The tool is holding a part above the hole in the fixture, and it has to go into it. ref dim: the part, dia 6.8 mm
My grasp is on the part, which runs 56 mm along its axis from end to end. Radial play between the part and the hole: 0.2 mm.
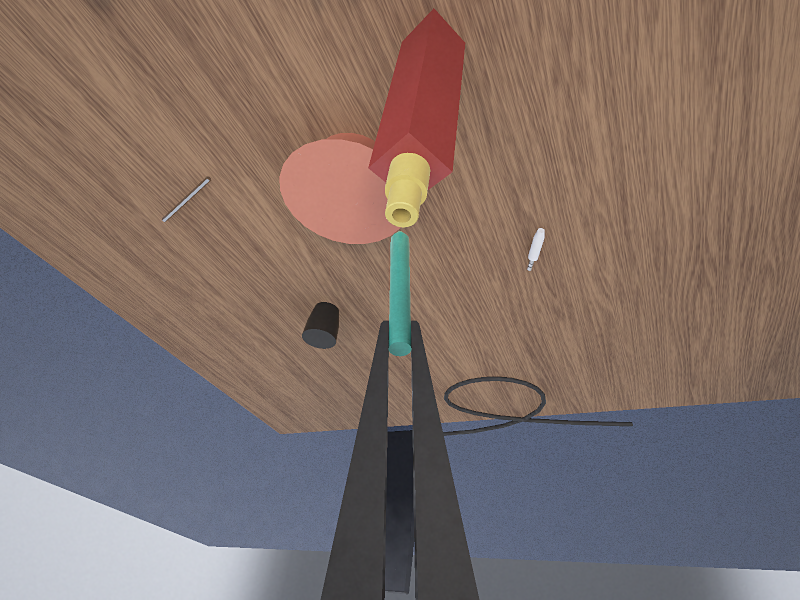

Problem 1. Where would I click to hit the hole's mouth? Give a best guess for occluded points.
(401, 215)

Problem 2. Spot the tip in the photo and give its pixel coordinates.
(400, 232)

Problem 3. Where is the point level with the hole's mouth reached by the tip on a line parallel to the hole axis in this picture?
(401, 224)

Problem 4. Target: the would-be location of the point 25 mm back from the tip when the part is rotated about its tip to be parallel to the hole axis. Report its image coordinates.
(390, 283)

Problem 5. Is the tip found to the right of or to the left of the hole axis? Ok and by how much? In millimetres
Right, 0.6 mm

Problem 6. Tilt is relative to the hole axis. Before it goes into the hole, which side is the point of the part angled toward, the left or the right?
It's angled toward the left.

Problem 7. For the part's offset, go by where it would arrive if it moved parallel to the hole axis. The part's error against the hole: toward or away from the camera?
Away

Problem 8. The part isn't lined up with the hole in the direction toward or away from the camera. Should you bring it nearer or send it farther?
Nearer

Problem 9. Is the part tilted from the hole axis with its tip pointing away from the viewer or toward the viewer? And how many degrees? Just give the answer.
Away, 7°
